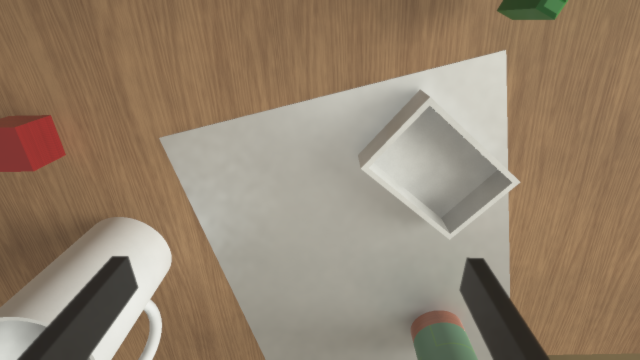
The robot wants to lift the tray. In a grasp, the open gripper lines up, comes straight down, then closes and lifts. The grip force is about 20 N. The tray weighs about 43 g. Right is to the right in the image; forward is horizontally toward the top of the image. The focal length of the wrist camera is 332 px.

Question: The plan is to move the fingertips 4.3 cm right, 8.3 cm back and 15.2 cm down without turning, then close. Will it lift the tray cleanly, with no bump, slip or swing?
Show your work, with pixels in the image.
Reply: Open fingertips: [306, 226] and [429, 226]
Their height above the table: 1.3 cm
Way in: a finger hits the tray at [440, 229].
Answer: No

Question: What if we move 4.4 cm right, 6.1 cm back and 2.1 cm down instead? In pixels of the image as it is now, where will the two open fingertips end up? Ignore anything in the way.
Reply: [289, 346] and [519, 349]

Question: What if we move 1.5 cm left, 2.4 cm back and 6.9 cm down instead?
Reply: [186, 218] and [378, 218]

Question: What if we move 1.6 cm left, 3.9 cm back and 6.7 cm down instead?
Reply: [187, 243] and [374, 244]

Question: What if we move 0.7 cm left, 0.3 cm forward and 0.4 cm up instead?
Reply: [104, 271] and [445, 273]

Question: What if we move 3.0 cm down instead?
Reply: [174, 219] and [434, 220]

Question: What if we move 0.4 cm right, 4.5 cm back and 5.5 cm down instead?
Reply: [218, 266] and [415, 267]

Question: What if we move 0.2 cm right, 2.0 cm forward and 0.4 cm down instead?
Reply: [133, 210] and [478, 210]

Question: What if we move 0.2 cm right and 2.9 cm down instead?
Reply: [179, 220] and [440, 221]
